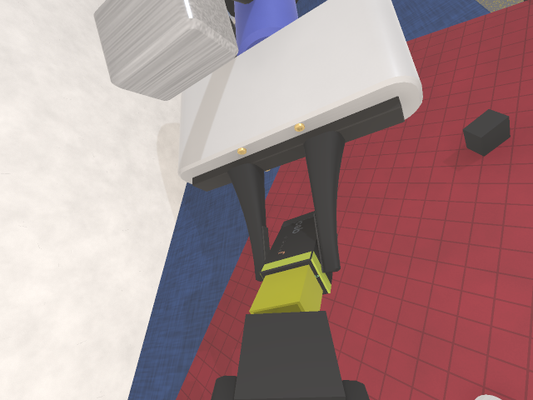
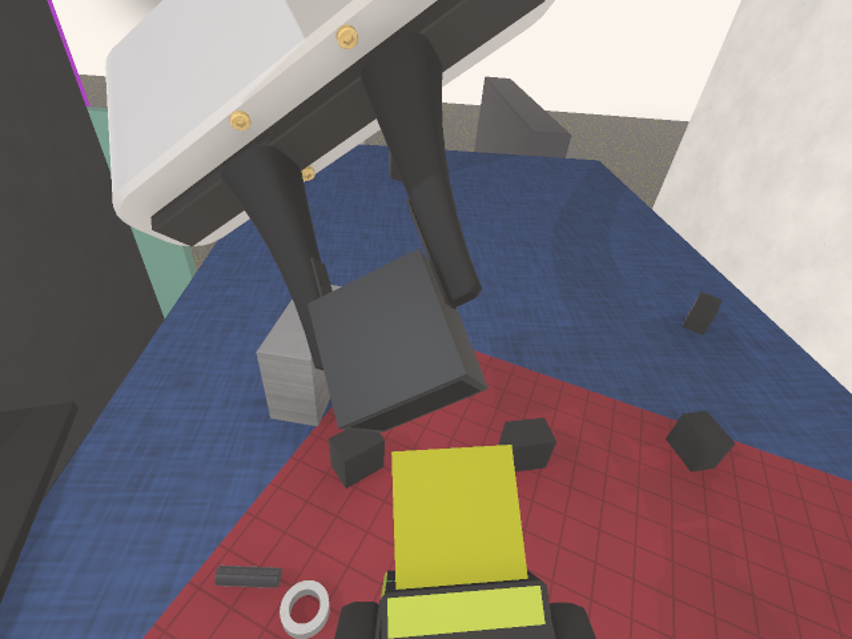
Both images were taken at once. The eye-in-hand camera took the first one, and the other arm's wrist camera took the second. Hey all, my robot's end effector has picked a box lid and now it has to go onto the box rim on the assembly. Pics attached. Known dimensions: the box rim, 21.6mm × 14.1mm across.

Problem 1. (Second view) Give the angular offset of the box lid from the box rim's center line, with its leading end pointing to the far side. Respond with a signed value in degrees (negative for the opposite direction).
-3
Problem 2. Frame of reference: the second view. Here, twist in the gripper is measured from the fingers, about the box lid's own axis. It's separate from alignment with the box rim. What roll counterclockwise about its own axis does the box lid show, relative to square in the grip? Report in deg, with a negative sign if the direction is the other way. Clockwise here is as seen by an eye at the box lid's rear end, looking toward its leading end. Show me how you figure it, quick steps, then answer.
Across its leading end, its midline runs from [361, 431] to [478, 383]
Square in the fingers, that would run from [365, 431] to [477, 382]
So it's rolled about 6° counterclockwise
So: 6
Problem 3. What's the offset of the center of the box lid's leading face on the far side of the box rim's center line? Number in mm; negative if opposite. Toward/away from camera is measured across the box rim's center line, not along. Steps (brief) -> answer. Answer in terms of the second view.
The second view: leading end at [418, 408], box rim at [448, 450]
The first view: leading end at [287, 333], box rim at [281, 321]
Let g be the gap along the axis, d the offset away from the second view's camera, and s the offset to the right in the second view
s ≈ -5.2 mm
In the second view it looks 8.2 mm out along the axis: 1.0 g - 0.05 d = 8.2
In the first view it looks 2.8 mm across the axis (right is positive): 0.58 d - 0.82 s = 2.8
Solving: g = 8.1 mm, d = -2.5 mm
So: -2.5
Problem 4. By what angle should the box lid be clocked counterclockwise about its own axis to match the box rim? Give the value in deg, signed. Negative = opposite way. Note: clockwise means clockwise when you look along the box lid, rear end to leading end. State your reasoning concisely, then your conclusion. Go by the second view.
Across its leading end, its midline runs from [361, 431] to [478, 383]
Matched to the box rim, that would run from [354, 428] to [479, 388]
So it's rolled about 23° clockwise
So: 23
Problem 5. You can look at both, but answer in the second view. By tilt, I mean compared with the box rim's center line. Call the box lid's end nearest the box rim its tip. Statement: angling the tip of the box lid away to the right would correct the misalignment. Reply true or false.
false
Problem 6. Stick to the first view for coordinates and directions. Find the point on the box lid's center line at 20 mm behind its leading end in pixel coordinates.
[289, 394]
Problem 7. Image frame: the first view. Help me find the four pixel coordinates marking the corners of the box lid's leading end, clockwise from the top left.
[245, 313], [325, 310], [326, 351], [251, 354]
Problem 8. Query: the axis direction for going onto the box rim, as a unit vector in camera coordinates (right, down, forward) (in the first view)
[0.29, -0.40, 0.87]
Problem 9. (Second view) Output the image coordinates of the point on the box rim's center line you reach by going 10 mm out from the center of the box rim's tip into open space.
[444, 398]
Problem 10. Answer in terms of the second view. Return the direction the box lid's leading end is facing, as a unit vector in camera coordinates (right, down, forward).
[0.31, 0.87, -0.38]
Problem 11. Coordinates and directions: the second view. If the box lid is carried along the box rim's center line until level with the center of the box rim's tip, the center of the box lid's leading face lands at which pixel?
[420, 451]
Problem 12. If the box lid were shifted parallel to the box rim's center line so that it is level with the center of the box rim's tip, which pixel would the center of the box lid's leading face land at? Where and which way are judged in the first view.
[292, 314]
